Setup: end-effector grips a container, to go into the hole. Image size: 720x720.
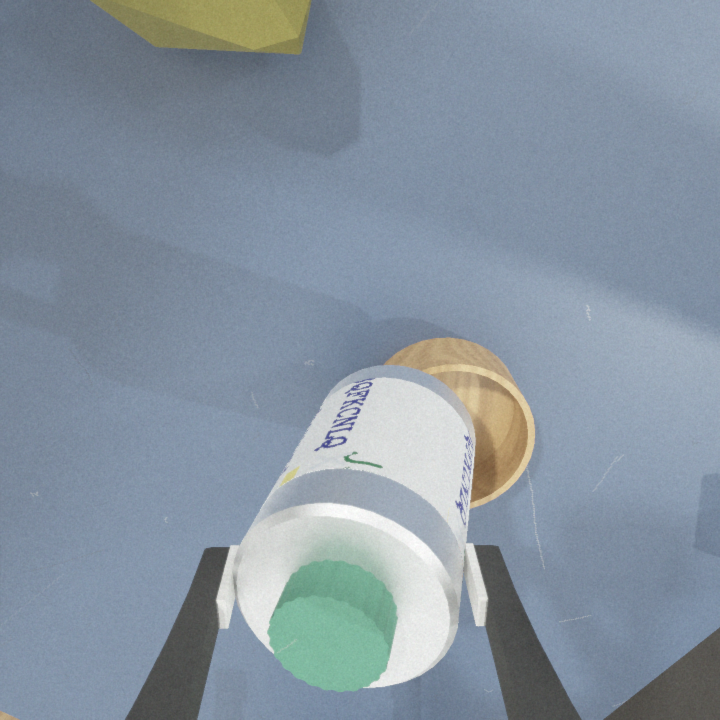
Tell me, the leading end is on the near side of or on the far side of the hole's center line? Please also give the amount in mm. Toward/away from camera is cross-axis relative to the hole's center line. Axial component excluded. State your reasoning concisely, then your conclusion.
Leading end at (395,435), hole at (450,441)
Gap along the axis ≈ 8.3 mm
Pushed straight in, it lands at (394,424)
Its miss has a component of 28.0 px to the near side
Scale that way ≈ 2.33 px/mm
Offset = 28.0 / 2.33 = 12.0 mm
Answer: near side, 12.0 mm

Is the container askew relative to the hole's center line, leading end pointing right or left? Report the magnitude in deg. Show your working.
Leading end at (395,435)
50 mm back along its center line: (368,519)
If it were straight, that would be at (406,519)
The difference has a component of 37.6 px left
At about 3.42 px/mm, that's 37.6 / 3.42 = 11.0 mm
Its back end leans asin(11.0 / 50) = 13° that way, so its leading end points right
Answer: right, 13°
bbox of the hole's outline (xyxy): [374, 371, 527, 505]
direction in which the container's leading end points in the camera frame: [0.21, -0.39, 0.90]
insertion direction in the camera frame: [-0.01, -0.38, 0.92]
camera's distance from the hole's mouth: 24.9 cm
